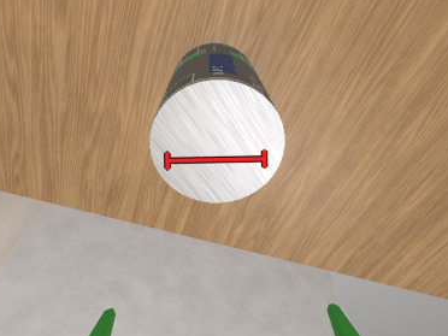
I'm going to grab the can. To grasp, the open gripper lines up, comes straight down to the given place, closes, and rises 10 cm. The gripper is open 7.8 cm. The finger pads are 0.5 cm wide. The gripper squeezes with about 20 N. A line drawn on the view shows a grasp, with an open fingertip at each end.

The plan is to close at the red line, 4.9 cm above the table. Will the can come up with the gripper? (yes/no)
no
